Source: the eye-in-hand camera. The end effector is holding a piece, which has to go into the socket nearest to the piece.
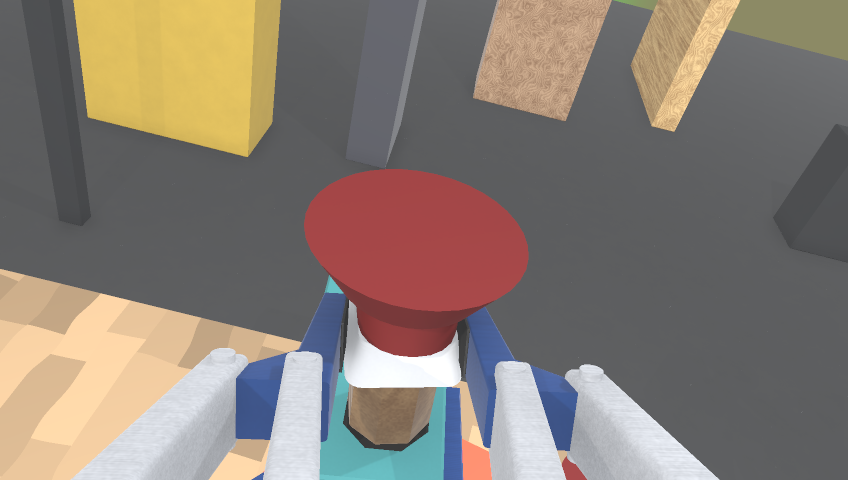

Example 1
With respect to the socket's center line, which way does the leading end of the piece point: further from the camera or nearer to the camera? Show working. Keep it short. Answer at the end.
Leading end at [387, 413]
50 mm back along its center line: [409, 276]
If it were straight, that would be at [398, 284]
The difference has a component of 10.0 px further from the camera
At about 2.75 px/mm, that's 10.0 / 2.75 = 3.6 mm
Its back end leans asin(3.6 / 50) = 4° that way, so its leading end points nearer to the camera
Final answer: Nearer

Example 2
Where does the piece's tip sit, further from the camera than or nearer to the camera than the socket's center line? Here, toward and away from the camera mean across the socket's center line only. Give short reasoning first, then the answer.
Leading end at [387, 413], socket at [387, 413]
Gap along the axis ≈ 1.1 mm
Pushed straight in, it lands at [387, 415]
Its miss has a component of 2.3 px nearer to the camera
Scale that way ≈ 2.87 px/mm
Offset = 2.3 / 2.87 = 0.8 mm
Final answer: Nearer

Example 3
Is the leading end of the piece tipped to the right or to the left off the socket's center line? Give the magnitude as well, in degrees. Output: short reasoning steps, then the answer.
Leading end at [387, 413]
50 mm back along its center line: [409, 276]
If it were straight, that would be at [398, 284]
The difference has a component of 10.5 px to the right
At about 4.12 px/mm, that's 10.5 / 4.12 = 2.5 mm
Its back end leans asin(2.5 / 50) = 3° that way, so its leading end points to the left
Final answer: Left, 3°

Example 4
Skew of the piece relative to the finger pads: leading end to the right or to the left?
Left
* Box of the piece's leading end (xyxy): [349, 384, 425, 444]
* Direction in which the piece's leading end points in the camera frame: [-0.14, 0.82, 0.56]
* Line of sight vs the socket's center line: 37°
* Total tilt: 5°
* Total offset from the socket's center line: 0.8 mm
